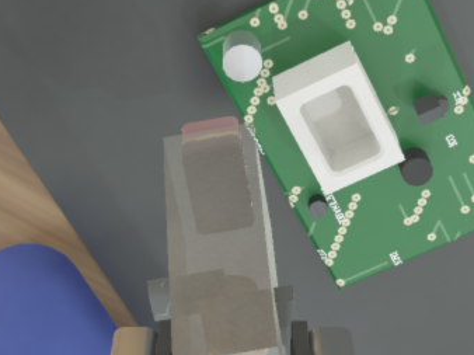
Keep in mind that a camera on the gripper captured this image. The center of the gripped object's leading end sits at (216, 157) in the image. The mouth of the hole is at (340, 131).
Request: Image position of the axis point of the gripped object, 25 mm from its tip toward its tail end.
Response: (221, 218)
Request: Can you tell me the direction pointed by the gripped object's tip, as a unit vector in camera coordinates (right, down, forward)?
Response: [-0.05, -0.43, 0.90]
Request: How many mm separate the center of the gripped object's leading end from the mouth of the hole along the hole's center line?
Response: 6.5 mm
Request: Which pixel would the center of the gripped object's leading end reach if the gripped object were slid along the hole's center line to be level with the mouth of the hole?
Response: (216, 142)
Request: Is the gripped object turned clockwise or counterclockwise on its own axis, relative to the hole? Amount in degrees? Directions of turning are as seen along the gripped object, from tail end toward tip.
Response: 18° clockwise
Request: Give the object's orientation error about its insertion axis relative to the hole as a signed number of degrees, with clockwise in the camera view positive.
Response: 18°
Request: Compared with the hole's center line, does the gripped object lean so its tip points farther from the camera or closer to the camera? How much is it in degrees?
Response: 1° farther
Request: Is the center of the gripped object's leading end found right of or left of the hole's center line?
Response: left
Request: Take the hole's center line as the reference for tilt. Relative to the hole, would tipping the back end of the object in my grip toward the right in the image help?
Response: No
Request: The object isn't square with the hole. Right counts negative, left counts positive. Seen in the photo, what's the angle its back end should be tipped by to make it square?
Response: 2°
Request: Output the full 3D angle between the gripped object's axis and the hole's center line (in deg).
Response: 2
